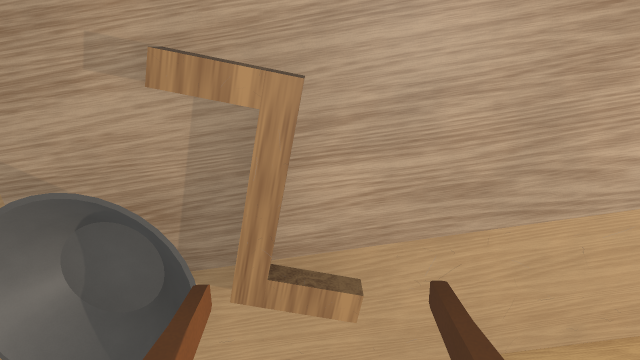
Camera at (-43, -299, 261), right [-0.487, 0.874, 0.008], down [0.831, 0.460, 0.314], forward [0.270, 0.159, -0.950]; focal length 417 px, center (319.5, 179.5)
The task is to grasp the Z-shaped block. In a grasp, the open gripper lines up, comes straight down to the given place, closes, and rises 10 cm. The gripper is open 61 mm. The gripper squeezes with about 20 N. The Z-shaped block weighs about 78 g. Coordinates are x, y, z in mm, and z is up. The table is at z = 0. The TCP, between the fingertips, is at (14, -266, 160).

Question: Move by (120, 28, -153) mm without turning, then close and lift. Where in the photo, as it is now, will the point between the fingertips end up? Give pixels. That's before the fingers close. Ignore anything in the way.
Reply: (271, 314)

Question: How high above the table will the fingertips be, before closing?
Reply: 8 mm

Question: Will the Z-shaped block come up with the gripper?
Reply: No

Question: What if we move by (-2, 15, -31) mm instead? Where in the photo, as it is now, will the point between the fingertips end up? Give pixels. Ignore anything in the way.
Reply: (360, 256)

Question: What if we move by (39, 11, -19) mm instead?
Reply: (291, 359)

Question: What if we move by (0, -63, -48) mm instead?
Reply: (167, 145)

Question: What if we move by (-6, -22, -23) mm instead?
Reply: (268, 208)

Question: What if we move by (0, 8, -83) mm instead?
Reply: (334, 200)

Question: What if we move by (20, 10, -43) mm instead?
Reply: (317, 279)
